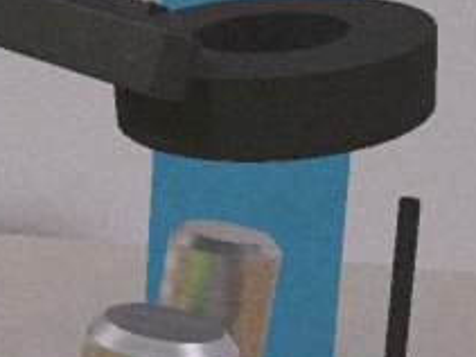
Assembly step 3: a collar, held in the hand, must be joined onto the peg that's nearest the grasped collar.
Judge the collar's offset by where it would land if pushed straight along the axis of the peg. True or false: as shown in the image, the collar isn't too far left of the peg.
True
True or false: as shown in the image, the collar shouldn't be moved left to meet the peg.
False
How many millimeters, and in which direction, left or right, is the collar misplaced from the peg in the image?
3.8 mm, right
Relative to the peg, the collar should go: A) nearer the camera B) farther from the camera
A
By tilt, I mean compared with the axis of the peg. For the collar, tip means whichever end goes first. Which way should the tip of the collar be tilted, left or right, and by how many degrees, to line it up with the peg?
Left, 12 degrees
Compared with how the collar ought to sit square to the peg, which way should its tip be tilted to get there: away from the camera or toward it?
Toward it
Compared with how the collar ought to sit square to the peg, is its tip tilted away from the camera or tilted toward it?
Away from the camera
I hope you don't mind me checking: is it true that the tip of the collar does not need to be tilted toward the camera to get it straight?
No
